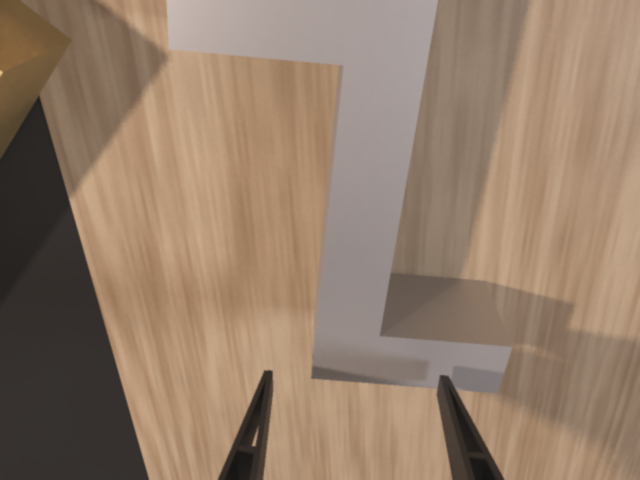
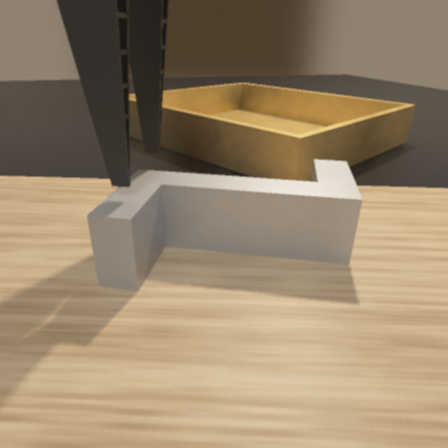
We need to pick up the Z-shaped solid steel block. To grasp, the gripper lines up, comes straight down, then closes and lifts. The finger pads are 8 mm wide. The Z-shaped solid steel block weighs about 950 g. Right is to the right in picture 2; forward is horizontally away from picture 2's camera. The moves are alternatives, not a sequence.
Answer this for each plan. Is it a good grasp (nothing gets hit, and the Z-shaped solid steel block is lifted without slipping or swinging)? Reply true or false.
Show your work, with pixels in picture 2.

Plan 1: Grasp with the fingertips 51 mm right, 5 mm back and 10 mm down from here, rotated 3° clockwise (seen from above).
Open fingertips: [237, 212] and [246, 175]
Their height above the table: 30 mm
Way in: clear.
The fingers overlap it by 4 mm from their tips.
Width at the pads: 18 mm
Once gripped, the pads press on it head-on.
Weight: about 950 g
Center of mass: [239, 215], 1 mm horizontally from the middle of where it's gripped
The pads can hold that.
Answer: true

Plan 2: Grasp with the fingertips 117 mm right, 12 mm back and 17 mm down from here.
Open fingertips: [392, 235] and [365, 193]
Their height above the table: 24 mm
Way in: clear.
Between the pads: nothing. They close 6 mm to the side of it.
Answer: false

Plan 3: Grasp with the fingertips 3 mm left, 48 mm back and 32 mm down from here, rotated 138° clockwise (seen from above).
Open fingertips: [94, 253] and [139, 308]
Their height above the table: 8 mm
Way in: clear.
The fingers overlap it by 27 mm from their tips.
They meet a corner or a slope.
That's too steep for friction to hold.
Answer: false

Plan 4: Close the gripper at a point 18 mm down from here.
Open fingertips: [126, 221] and [153, 184]
Their height above the table: 22 mm
Way in: a finger hits the Z-shaped solid steel block at [130, 200].
Answer: false

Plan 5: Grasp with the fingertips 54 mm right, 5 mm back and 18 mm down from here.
Open fingertips: [243, 228] and [247, 189]
Their height above the table: 22 mm
Way in: clear.
The fingers overlap it by 13 mm from their tips.
Width at the pads: 18 mm
Once gripped, the pads press on it head-on.
Weight: about 950 g
Center of mass: [239, 215], 3 mm horizontally from the middle of where it's gripped
The pads can hold that.
Answer: true
